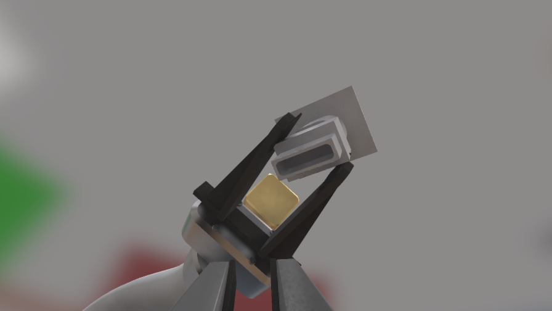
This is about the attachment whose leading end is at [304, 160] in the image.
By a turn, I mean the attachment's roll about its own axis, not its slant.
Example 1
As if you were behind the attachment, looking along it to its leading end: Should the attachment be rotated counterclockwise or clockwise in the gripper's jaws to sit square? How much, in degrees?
29° clockwise
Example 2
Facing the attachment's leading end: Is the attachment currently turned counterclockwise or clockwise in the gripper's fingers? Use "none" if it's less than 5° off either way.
clockwise
